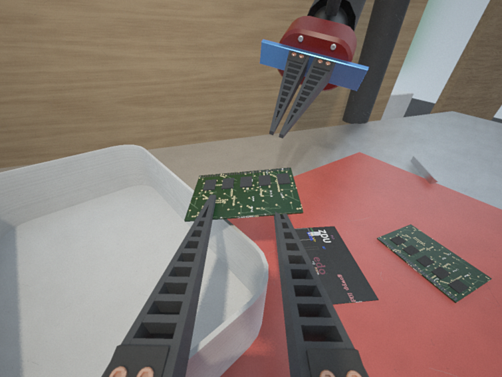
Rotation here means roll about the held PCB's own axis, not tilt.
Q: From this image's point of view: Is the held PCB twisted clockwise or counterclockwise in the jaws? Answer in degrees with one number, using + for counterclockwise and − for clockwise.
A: 7
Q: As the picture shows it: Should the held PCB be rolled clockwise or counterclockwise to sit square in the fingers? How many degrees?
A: 7° clockwise
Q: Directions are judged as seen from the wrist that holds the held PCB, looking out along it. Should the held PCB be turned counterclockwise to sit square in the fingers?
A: No
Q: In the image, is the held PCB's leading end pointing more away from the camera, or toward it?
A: Away
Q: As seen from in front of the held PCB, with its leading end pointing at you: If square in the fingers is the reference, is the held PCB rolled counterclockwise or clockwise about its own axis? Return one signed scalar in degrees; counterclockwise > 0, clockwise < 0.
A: -7
